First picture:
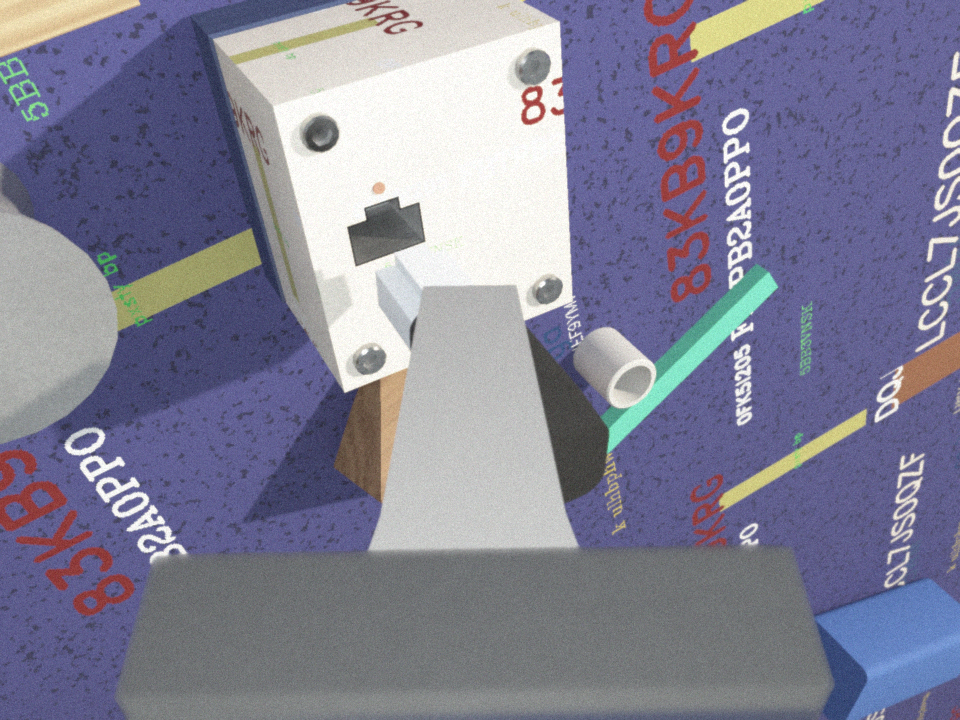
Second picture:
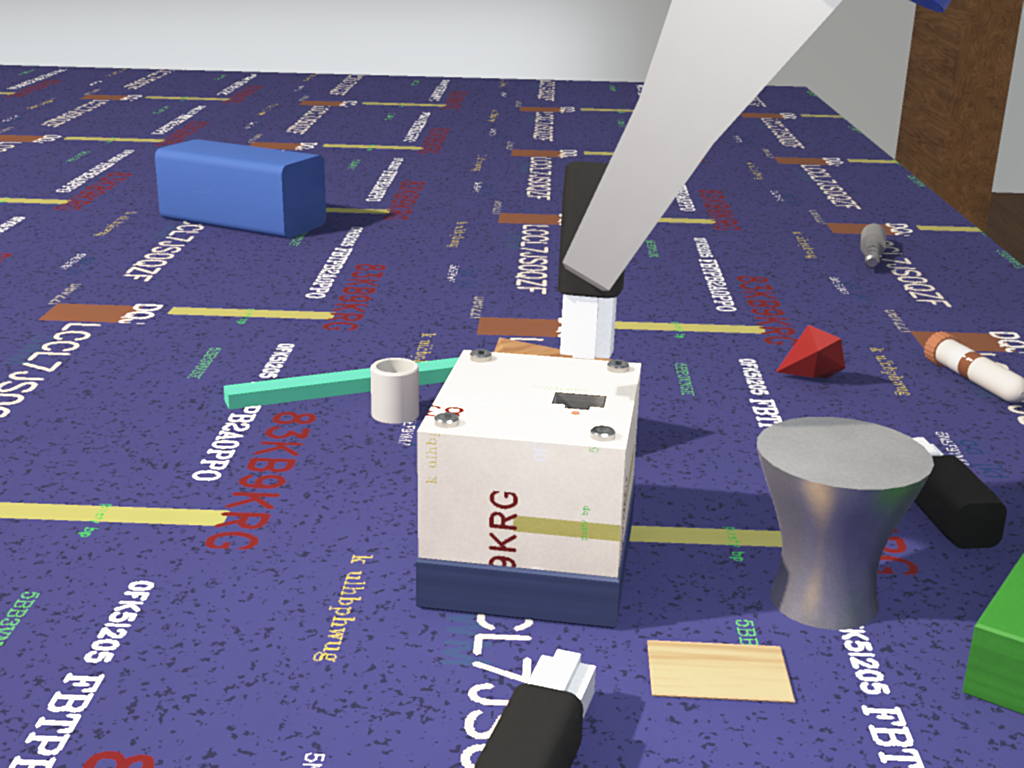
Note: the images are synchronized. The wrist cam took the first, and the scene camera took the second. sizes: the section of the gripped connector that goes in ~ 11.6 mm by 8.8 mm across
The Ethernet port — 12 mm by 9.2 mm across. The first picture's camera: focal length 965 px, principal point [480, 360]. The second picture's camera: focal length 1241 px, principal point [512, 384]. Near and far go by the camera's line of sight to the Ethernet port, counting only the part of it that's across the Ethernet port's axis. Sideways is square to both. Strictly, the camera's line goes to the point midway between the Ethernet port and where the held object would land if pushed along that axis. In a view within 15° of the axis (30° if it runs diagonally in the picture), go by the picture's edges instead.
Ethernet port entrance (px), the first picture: [387, 234]
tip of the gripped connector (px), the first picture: [411, 276]
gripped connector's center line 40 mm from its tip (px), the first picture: [543, 451]
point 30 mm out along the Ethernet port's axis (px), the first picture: [472, 328]
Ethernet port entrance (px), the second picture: [579, 399]
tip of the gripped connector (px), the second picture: [586, 353]
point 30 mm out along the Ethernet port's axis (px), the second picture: [584, 279]
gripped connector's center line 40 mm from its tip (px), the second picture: [597, 183]
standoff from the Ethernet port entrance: 11.5 mm
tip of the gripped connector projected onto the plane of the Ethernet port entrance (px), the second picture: [584, 398]
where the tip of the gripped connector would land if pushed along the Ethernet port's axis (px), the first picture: [381, 243]
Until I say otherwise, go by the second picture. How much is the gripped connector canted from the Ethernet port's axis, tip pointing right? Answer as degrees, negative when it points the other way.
-1
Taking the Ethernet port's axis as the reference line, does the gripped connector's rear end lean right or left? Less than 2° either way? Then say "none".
none
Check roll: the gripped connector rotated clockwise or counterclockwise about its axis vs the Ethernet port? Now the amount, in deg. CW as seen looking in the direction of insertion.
clockwise, 3°
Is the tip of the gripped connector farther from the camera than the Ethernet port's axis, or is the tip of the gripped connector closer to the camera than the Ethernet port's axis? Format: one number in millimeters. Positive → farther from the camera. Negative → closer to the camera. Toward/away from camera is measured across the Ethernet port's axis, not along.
1.1
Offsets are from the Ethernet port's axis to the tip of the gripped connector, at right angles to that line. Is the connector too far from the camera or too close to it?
Too far from the camera, by 1.1 mm.
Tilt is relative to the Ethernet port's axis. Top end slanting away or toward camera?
away
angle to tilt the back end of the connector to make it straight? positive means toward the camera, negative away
+6°
